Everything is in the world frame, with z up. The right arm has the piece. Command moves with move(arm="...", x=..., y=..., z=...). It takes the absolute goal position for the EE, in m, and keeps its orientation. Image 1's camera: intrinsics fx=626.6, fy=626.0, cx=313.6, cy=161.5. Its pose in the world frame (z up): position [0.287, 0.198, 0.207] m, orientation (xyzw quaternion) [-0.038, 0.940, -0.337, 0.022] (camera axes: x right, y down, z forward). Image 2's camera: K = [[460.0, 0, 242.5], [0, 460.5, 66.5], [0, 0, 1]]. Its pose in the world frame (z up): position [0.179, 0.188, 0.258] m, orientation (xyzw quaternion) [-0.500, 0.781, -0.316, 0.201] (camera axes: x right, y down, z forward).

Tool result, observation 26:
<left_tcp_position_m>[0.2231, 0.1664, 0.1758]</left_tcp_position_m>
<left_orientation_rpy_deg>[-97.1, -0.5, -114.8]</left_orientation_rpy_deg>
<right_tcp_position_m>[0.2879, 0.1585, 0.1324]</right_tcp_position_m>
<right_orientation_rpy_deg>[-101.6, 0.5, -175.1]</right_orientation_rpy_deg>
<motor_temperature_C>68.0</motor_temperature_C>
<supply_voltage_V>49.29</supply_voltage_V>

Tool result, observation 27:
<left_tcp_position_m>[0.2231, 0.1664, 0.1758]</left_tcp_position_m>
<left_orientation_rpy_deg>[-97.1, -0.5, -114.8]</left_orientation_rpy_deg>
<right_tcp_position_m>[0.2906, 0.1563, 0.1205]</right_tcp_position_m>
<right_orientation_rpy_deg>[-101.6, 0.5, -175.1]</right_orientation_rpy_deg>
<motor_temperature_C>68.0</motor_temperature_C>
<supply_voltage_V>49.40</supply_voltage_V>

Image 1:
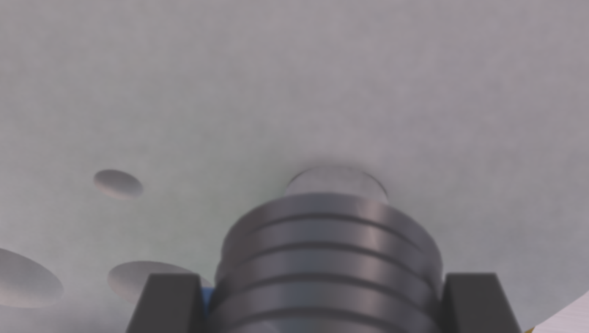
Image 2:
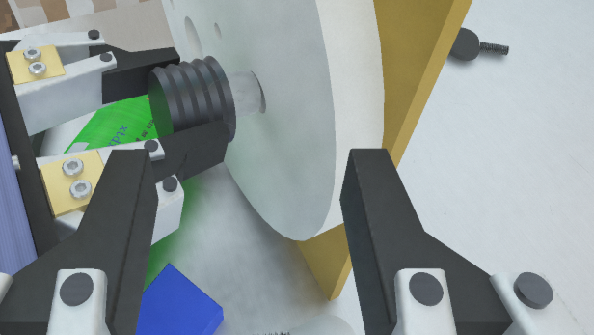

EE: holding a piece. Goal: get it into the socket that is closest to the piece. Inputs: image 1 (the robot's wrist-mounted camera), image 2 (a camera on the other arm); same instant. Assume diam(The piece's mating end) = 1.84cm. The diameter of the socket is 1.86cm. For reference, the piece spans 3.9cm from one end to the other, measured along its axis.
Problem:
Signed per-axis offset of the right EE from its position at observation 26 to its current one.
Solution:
[0.0027, -0.0022, -0.0119]

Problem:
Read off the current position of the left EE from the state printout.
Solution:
[0.2231, 0.1664, 0.1758]

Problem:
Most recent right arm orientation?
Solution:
[-101.6, 0.5, -175.1]

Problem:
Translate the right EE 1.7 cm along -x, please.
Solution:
move(arm="right", x=0.2736, y=0.1563, z=0.1205)
